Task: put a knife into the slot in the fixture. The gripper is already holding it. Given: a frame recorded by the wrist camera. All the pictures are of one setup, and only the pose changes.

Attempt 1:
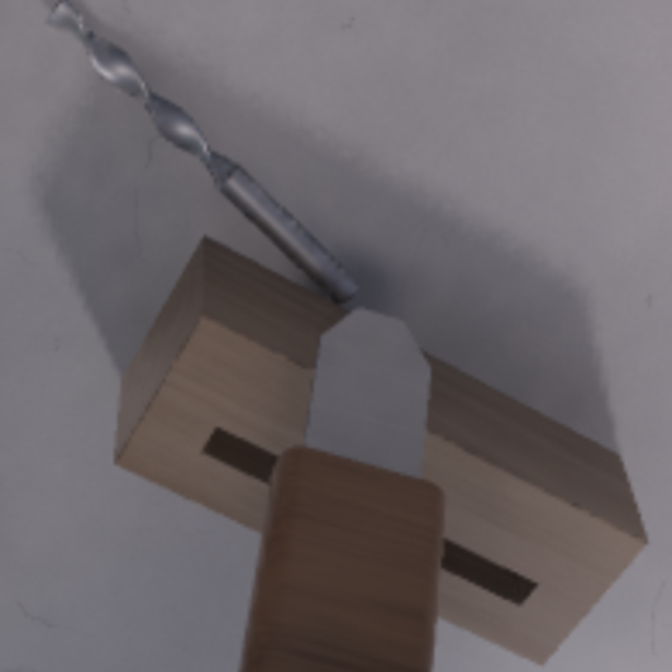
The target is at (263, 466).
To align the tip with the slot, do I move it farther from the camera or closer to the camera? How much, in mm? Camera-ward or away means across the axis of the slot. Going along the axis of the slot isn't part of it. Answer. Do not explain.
22.8 mm farther

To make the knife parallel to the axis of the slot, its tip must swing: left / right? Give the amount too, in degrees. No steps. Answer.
9 degrees left

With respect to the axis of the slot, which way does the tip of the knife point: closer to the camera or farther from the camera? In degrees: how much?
11 degrees closer
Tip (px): (379, 316)
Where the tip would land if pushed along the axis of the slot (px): (377, 301)

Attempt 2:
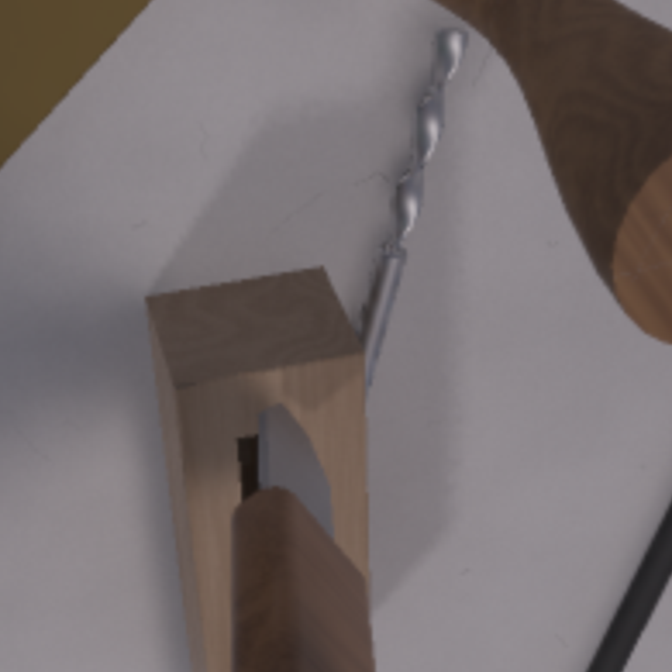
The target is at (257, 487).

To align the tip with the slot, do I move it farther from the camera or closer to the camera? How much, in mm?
9.7 mm farther

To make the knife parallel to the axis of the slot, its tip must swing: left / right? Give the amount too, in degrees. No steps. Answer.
9 degrees left

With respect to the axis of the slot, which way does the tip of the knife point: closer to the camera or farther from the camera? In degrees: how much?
7 degrees farther
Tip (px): (292, 419)
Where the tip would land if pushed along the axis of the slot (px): (289, 412)

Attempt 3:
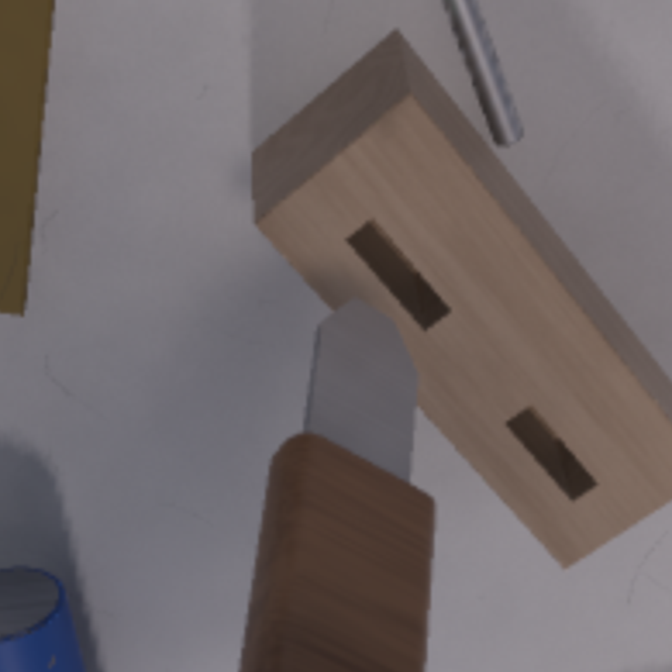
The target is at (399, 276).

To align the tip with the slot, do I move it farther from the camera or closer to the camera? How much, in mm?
3.0 mm farther

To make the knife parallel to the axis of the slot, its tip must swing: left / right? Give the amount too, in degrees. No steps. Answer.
9 degrees left

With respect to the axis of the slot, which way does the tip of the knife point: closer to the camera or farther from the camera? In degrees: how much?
11 degrees closer
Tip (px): (372, 309)
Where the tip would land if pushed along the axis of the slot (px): (365, 261)

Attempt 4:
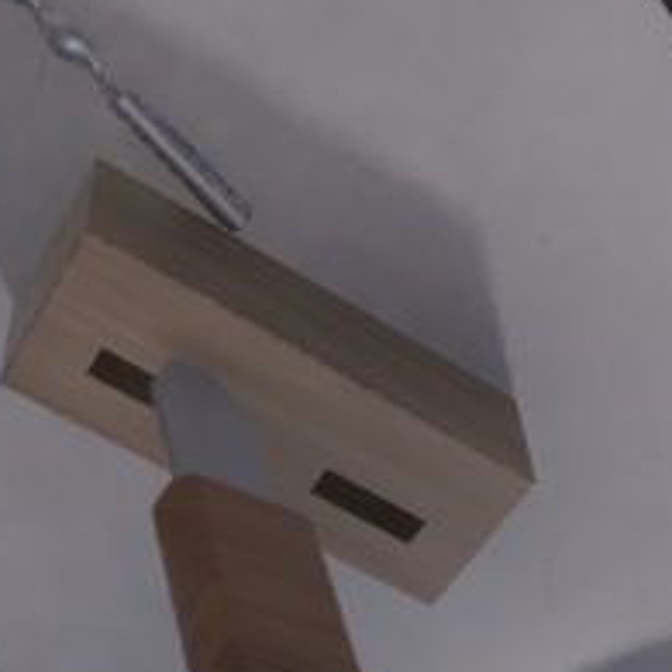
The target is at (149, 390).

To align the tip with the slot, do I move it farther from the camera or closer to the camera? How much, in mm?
8.9 mm farther

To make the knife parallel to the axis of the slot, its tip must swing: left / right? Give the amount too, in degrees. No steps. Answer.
10 degrees right

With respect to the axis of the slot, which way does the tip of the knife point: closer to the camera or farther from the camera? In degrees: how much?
6 degrees closer
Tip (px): (190, 365)
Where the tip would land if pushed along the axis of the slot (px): (191, 333)

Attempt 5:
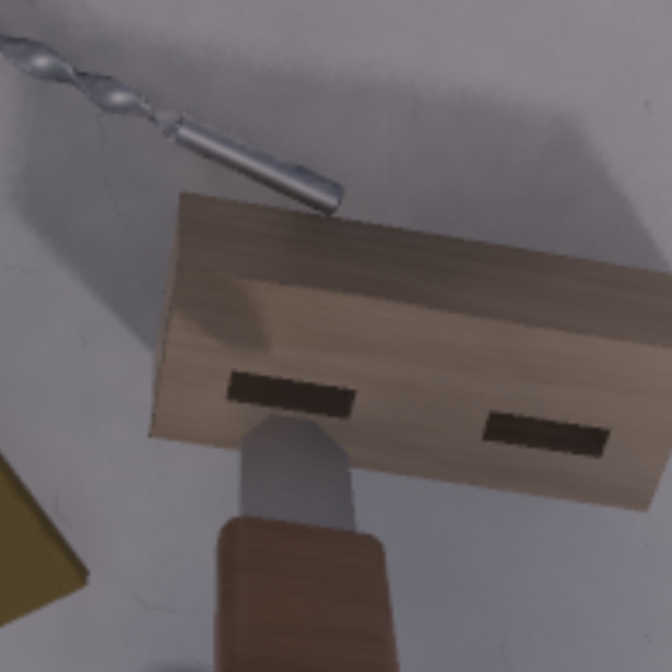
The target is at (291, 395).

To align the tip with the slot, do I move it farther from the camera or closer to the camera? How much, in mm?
0.1 mm farther

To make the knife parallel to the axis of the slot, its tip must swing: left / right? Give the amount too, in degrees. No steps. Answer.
0 degrees

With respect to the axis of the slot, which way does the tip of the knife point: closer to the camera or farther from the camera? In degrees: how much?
0 degrees
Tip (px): (292, 419)
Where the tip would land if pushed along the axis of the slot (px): (290, 394)

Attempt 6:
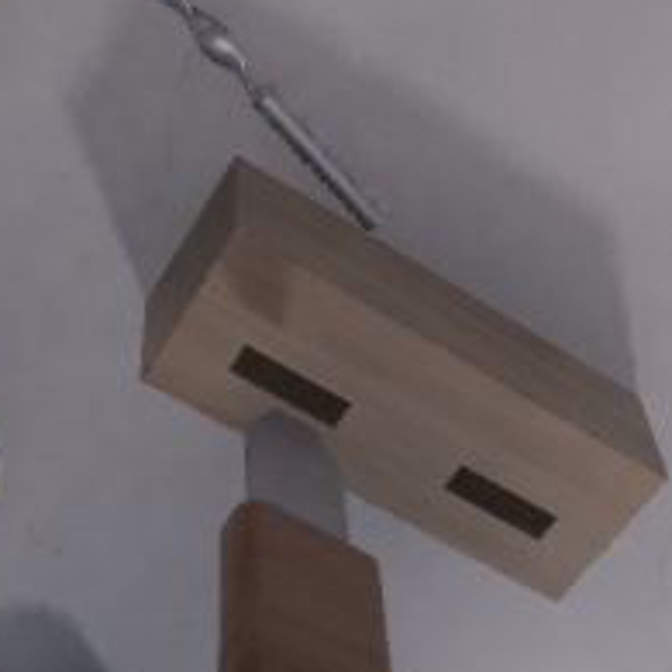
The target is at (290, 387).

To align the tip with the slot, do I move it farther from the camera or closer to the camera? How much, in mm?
0.0 mm

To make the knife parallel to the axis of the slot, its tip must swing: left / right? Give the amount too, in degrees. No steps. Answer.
0 degrees

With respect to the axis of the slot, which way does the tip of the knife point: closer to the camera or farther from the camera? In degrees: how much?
0 degrees
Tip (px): (292, 419)
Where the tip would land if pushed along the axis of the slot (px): (290, 387)

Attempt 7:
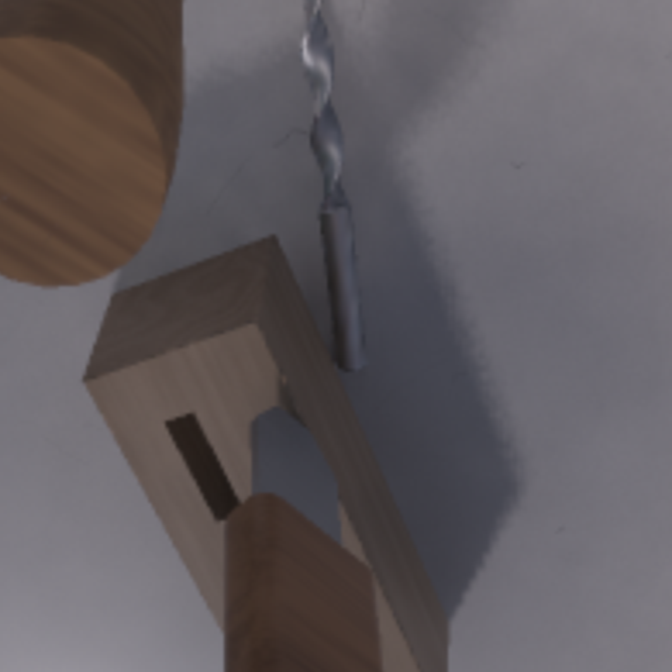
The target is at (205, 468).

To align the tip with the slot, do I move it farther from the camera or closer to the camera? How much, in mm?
10.7 mm farther

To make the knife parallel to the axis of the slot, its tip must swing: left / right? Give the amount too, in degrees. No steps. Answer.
6 degrees right

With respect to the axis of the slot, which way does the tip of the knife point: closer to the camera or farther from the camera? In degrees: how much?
4 degrees farther
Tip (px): (292, 420)
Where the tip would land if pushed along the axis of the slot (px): (292, 418)

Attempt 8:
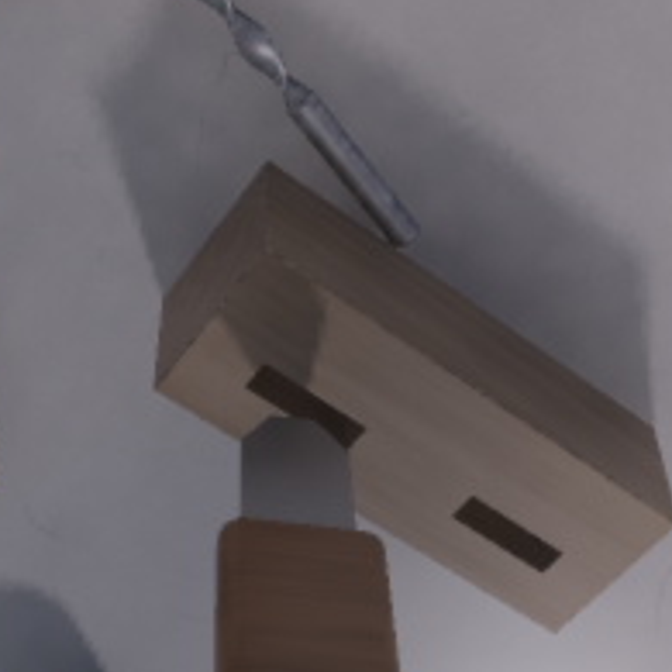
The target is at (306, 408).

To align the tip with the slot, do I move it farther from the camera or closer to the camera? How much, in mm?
0.1 mm farther

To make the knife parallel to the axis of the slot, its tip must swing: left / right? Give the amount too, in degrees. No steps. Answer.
2 degrees right

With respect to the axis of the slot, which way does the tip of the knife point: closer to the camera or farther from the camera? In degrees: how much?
4 degrees farther
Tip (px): (292, 419)
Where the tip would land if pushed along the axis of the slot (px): (292, 407)
